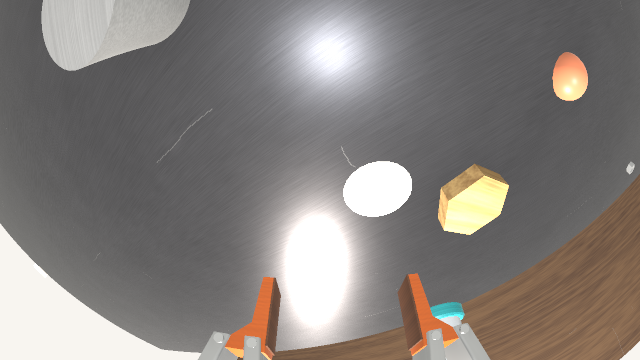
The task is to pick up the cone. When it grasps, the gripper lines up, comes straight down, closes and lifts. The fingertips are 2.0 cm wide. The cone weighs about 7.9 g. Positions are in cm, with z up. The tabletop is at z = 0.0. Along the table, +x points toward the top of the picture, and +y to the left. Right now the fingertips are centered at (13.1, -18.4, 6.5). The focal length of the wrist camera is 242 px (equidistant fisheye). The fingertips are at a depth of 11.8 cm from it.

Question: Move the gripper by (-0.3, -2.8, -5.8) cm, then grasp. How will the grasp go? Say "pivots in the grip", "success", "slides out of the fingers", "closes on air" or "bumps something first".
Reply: slides out of the fingers

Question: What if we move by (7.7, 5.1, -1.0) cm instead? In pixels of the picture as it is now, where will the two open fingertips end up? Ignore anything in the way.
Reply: (143, 150) and (299, 143)

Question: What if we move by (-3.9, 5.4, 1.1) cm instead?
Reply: (207, 319) and (303, 329)

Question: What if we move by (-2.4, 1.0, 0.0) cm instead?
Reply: (268, 304) and (376, 304)
